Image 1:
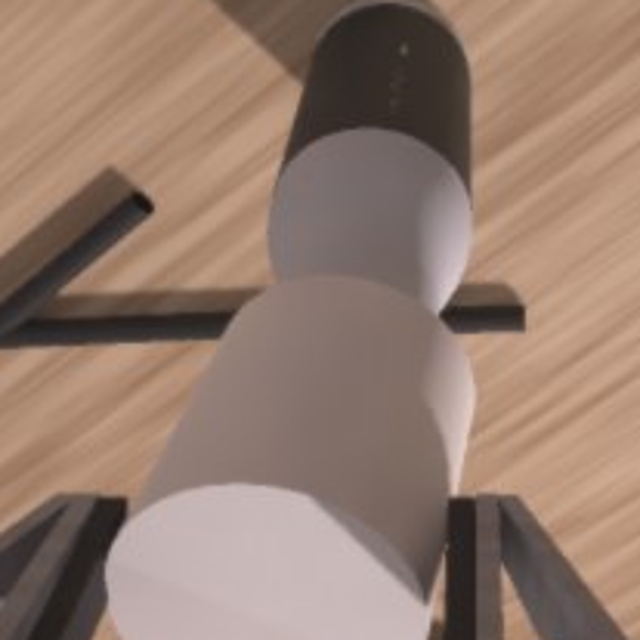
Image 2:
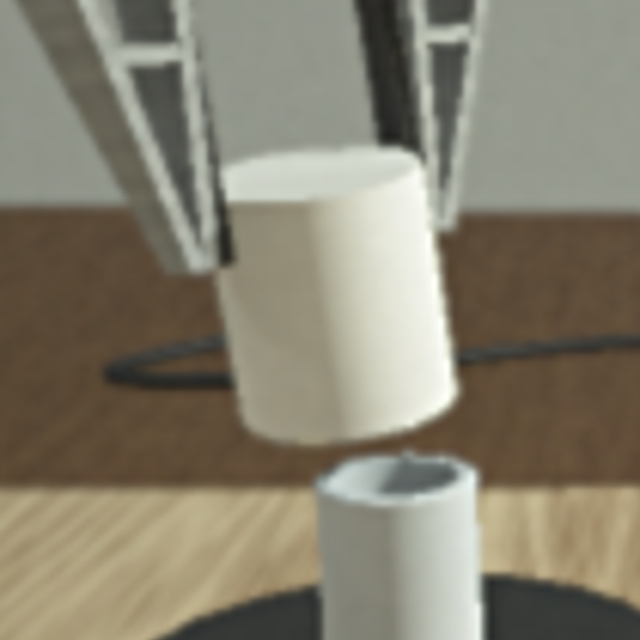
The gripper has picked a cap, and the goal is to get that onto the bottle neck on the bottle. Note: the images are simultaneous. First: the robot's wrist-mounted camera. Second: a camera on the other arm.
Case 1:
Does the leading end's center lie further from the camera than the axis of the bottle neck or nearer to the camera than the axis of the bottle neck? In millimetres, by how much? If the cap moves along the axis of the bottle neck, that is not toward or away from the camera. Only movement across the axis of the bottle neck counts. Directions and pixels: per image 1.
7.9 mm nearer

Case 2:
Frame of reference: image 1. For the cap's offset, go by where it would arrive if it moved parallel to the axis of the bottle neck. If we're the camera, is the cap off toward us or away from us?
toward us

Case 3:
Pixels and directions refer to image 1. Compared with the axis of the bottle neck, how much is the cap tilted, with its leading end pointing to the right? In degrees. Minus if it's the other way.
7

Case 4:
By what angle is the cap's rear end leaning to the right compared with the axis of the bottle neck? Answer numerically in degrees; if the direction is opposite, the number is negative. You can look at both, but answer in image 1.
-7
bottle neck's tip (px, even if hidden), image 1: (346, 410)
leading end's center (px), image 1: (346, 383)
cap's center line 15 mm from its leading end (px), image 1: (305, 500)
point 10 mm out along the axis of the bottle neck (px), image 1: (336, 481)
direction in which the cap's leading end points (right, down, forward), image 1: [0.06, -0.48, 0.87]
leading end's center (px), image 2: (350, 405)
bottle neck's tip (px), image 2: (395, 477)
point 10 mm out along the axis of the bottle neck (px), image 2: (391, 387)
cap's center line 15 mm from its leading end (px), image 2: (328, 274)
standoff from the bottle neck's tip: 6.5 mm
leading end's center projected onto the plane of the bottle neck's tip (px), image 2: (353, 461)
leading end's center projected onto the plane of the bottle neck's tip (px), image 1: (352, 341)

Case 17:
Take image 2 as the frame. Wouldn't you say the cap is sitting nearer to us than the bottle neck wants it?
No

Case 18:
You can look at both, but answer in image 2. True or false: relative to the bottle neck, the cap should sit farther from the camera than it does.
False

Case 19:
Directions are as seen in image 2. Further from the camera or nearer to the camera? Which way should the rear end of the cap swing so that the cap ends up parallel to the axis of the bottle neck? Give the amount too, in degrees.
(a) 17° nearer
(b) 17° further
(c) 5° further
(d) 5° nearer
c

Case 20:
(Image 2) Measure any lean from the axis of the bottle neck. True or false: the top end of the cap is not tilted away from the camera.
True
